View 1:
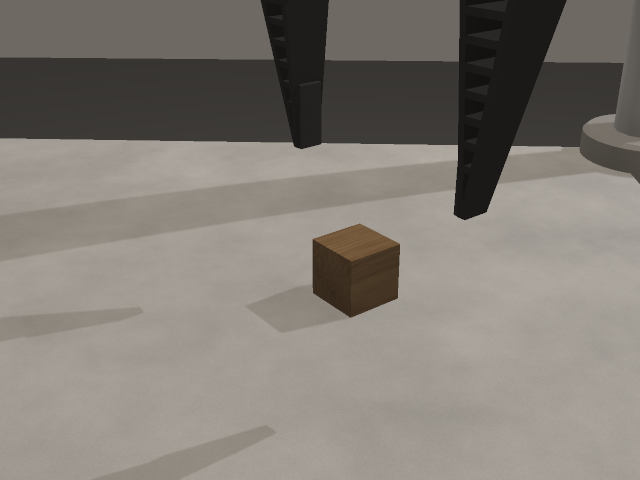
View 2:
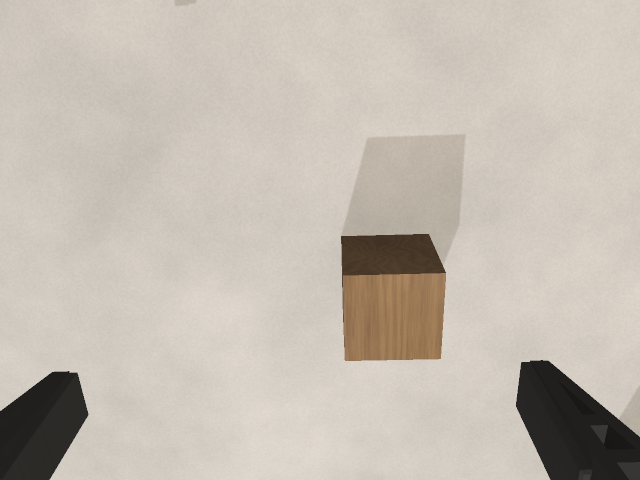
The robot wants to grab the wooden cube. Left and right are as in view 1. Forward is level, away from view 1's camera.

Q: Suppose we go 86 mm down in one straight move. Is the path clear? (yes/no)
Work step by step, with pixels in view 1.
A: Path of the gripper's tip: (379, 175) to (374, 344)
Height above the table: 75 mm to -12 mm
After 76 mm, a finger hits the table at (320, 281).
Answer: no
